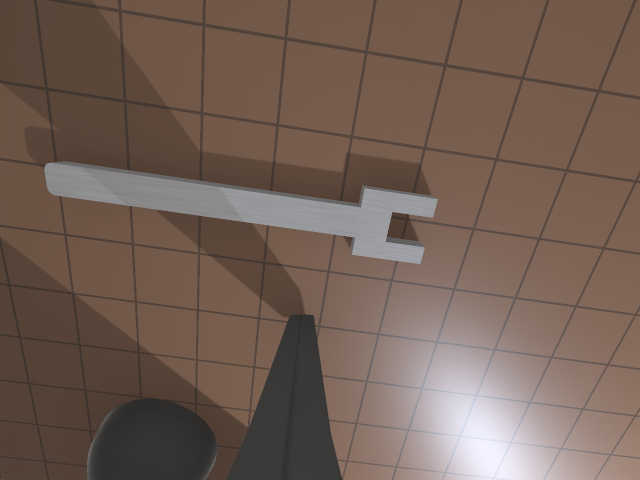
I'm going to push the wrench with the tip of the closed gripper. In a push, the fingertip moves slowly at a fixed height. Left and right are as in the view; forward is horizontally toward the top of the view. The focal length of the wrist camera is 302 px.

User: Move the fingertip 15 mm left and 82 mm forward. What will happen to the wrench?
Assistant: It slides, and turns counterclockwise by about 20° (seen from above).

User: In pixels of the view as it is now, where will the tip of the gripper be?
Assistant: (263, 161)

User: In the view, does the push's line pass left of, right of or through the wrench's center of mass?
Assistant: Right of it
